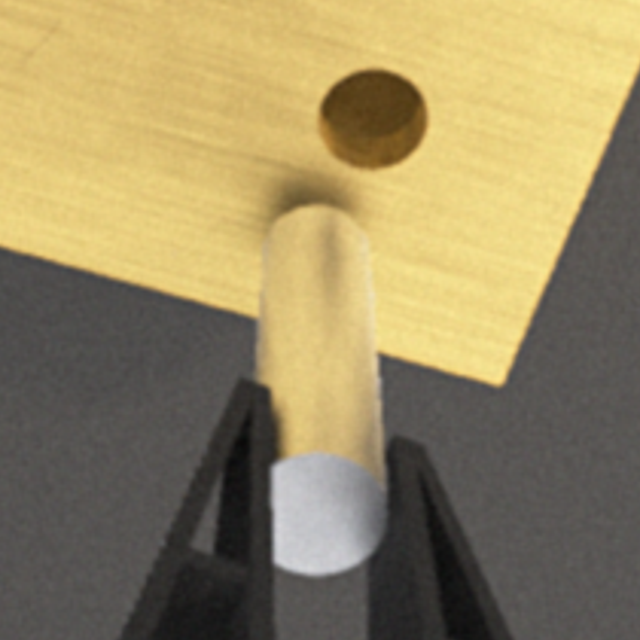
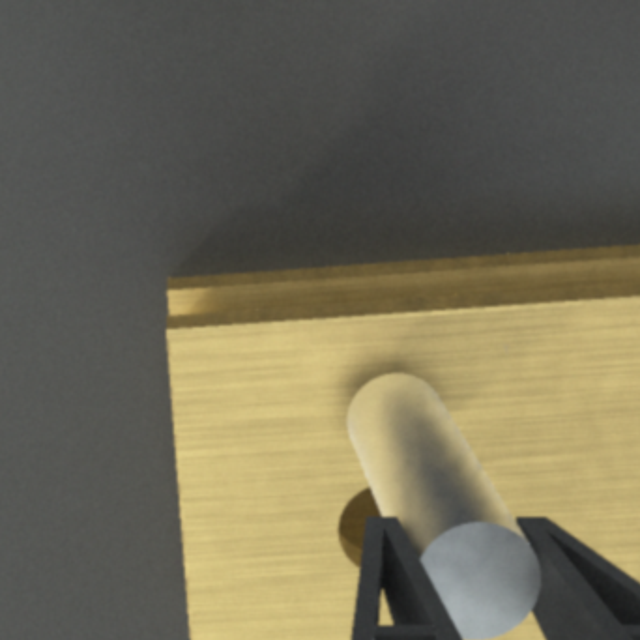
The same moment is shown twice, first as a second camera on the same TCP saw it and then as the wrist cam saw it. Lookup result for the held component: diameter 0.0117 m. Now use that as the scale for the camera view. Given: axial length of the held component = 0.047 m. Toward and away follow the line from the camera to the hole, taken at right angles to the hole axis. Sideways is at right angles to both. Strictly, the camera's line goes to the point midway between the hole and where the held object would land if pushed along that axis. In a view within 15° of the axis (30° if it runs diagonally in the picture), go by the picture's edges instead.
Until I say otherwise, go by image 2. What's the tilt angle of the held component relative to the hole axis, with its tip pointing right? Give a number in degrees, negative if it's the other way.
-1
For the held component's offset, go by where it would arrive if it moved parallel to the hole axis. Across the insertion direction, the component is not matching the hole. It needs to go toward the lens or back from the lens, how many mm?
Back from the lens, 14 mm.
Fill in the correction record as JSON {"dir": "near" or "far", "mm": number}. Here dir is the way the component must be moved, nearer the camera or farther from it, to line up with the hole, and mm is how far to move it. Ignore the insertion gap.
{"dir": "far", "mm": 14}
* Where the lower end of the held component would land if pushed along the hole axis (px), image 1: (315, 236)
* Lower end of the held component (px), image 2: (395, 420)
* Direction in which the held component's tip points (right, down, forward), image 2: [0.00, -0.20, 0.98]
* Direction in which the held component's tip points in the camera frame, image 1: [-0.02, -0.30, 0.95]
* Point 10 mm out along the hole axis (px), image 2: (397, 560)
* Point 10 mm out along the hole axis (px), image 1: (378, 160)
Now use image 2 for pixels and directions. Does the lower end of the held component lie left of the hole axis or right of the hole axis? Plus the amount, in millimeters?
6 mm right
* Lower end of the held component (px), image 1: (315, 255)
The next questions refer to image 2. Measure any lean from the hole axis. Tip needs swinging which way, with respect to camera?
Away from the camera.
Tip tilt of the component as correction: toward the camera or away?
As correction, the tip should be tilted 2° away from the camera.
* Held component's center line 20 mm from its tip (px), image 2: (425, 479)
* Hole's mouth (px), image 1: (373, 119)
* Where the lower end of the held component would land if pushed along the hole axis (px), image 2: (391, 410)
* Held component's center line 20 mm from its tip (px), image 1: (316, 349)
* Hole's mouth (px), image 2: (386, 529)
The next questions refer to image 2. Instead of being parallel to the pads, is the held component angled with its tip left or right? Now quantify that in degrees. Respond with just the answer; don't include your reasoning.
0 deg
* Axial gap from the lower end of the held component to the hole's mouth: 4 mm
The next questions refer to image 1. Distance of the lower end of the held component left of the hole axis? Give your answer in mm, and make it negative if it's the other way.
+7
